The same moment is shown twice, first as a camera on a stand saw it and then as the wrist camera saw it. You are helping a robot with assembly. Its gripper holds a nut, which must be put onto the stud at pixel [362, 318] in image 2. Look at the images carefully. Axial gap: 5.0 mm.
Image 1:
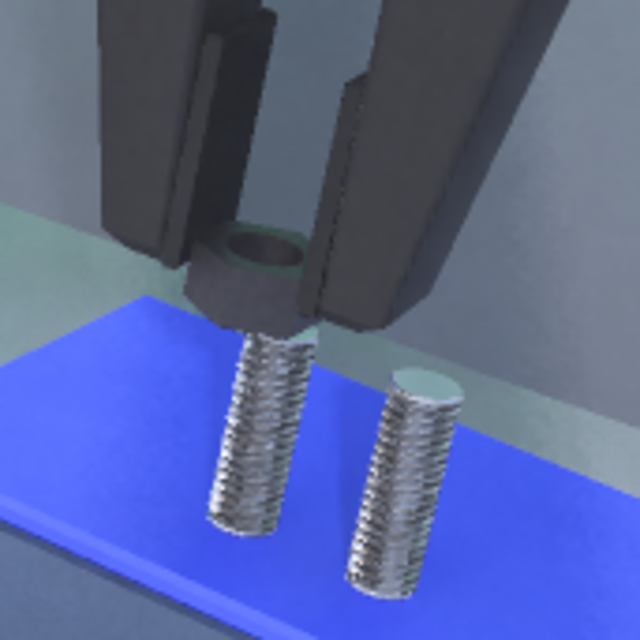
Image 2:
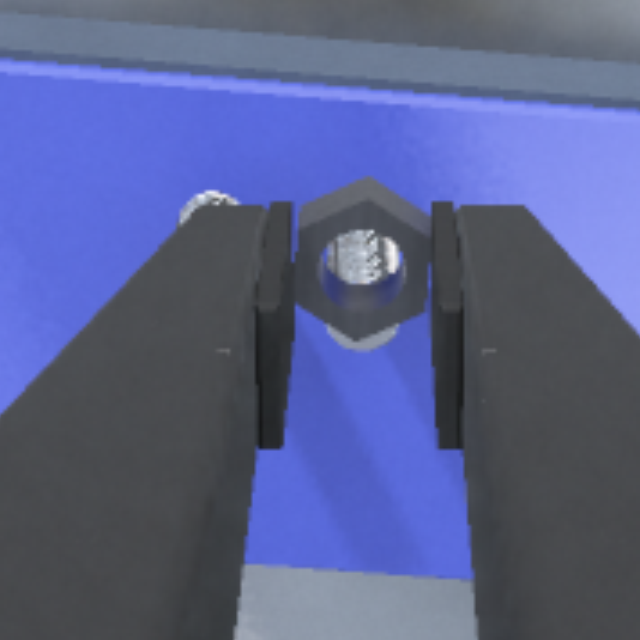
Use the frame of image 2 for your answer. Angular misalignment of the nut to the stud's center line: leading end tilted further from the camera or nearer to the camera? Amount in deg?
0°
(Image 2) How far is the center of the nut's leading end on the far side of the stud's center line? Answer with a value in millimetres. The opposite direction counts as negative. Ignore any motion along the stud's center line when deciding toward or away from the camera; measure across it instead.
-10
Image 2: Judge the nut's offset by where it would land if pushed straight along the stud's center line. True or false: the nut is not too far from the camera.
True
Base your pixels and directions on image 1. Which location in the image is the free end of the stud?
(283, 325)
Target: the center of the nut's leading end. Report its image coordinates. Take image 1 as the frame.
(252, 309)
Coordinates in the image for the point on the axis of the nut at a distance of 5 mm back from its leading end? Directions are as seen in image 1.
(262, 265)
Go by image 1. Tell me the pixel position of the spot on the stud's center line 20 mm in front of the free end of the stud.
(321, 151)
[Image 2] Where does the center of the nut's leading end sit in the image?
(362, 245)
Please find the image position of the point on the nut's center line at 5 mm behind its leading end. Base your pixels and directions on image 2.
(362, 264)
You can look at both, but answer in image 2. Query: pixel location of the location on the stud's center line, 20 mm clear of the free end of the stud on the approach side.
(360, 405)
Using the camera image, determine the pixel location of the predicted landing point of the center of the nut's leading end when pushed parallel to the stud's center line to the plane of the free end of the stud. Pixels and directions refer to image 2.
(363, 227)
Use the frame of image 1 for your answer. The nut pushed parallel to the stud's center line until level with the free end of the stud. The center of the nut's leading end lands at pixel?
(243, 353)
